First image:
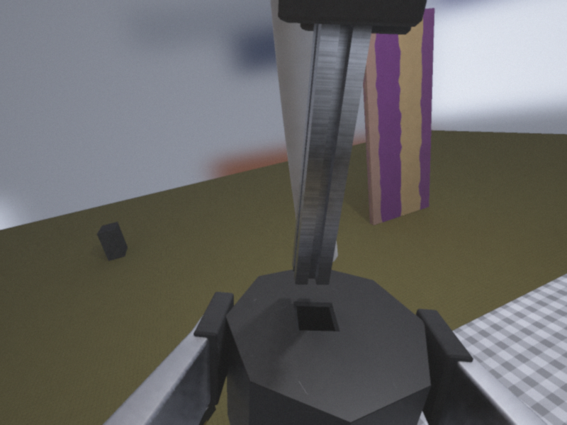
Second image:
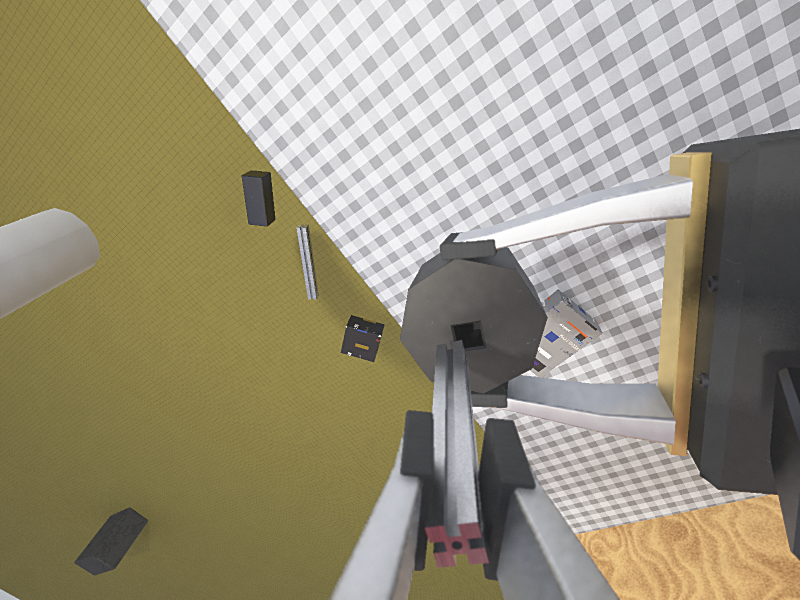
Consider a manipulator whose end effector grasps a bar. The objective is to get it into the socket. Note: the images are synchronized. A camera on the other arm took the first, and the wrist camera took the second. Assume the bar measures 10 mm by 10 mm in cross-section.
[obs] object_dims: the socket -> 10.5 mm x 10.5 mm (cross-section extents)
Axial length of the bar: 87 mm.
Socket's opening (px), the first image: (315, 315)
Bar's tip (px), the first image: (309, 274)
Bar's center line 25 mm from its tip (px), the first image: (319, 199)
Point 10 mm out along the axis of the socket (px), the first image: (318, 288)
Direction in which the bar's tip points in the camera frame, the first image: [-0.05, 0.89, 0.45]
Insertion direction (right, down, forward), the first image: [-0.05, 0.92, 0.38]
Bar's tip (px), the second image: (452, 354)
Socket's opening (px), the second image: (468, 336)
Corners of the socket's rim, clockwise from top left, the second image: (453, 326), (479, 322), (483, 346), (458, 350)
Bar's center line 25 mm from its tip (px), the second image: (453, 385)
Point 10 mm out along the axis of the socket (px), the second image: (467, 346)
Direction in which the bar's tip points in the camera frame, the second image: [0.13, -0.31, 0.94]
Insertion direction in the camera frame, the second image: [0.20, -0.32, 0.93]
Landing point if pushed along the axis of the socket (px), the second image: (453, 343)
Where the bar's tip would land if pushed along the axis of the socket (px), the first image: (306, 301)

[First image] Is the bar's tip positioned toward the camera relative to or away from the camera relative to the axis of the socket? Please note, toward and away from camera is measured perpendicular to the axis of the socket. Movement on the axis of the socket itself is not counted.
Away

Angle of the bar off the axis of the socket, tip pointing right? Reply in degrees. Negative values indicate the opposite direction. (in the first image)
-1

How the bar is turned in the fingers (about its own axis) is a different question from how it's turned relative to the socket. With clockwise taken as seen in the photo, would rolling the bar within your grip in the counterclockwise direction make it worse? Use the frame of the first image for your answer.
Yes

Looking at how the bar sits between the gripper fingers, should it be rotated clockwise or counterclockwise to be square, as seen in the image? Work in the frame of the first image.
Clockwise

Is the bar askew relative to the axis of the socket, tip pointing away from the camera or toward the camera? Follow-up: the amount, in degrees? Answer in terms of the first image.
4° away

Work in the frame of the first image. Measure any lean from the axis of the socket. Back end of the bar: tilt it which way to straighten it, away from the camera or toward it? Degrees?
Away from the camera, 4°
